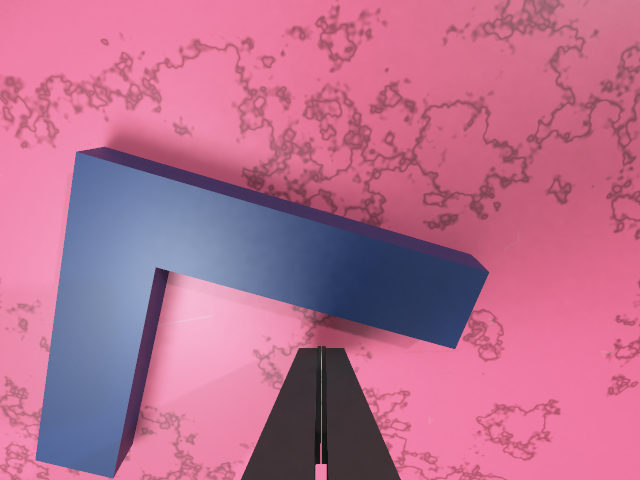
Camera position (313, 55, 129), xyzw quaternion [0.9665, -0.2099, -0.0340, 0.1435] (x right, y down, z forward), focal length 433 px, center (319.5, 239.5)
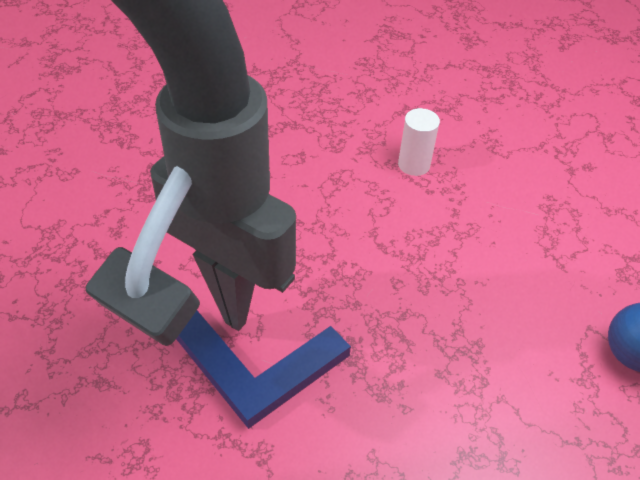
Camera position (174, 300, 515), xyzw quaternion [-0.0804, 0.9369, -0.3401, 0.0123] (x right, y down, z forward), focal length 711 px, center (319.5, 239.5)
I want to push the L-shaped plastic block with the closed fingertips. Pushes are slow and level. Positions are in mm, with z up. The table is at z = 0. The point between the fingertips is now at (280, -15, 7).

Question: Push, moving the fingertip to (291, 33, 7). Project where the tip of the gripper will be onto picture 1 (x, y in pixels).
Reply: (286, 212)

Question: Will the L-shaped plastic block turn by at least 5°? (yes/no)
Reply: yes

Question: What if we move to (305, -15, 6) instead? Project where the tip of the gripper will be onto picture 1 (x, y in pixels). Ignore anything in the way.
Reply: (392, 329)

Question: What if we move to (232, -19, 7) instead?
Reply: (194, 418)
